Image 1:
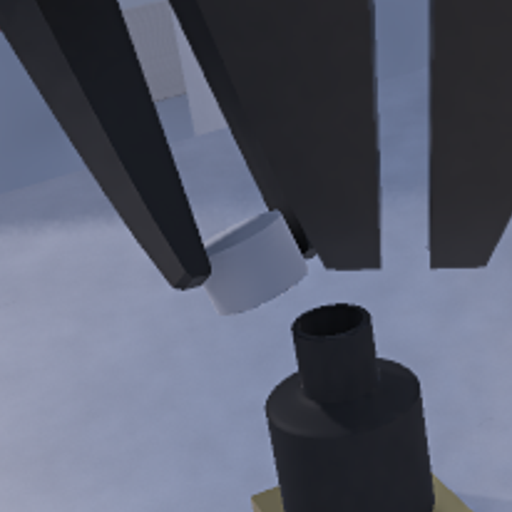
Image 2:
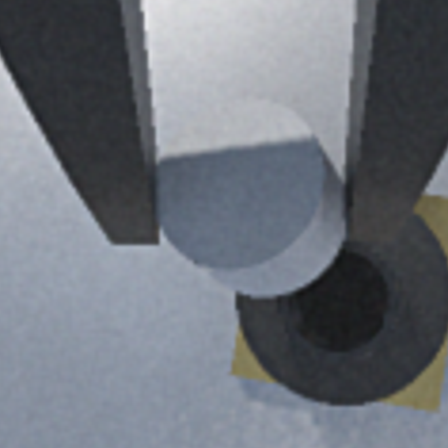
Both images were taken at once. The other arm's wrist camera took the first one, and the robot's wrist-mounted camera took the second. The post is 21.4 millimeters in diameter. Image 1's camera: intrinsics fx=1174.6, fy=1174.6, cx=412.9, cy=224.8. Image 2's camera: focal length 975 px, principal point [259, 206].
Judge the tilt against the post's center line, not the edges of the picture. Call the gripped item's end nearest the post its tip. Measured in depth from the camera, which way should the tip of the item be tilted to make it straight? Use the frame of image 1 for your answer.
Away from the camera
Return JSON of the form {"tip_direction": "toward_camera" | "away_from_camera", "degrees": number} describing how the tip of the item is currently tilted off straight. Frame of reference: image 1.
{"tip_direction": "toward_camera", "degrees": 9}
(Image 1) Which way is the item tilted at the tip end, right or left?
Right
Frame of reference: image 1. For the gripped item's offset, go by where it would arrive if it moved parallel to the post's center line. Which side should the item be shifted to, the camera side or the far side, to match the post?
The camera side, 7.3 mm.
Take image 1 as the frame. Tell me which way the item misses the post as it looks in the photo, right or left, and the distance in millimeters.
Left, 16.3 millimeters
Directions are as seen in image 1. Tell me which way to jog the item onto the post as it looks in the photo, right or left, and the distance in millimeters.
Right, 16.3 millimeters
